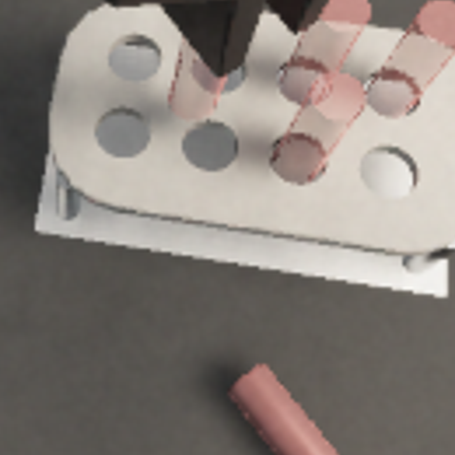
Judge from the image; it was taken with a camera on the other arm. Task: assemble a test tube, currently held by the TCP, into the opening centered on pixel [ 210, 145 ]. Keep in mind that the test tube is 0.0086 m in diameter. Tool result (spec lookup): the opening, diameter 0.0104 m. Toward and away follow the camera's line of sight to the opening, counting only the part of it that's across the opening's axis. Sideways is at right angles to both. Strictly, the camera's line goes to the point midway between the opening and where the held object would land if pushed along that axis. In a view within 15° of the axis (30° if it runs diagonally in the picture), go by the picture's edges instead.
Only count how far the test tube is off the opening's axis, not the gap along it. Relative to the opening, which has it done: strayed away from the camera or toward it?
away
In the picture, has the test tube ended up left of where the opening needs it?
Yes
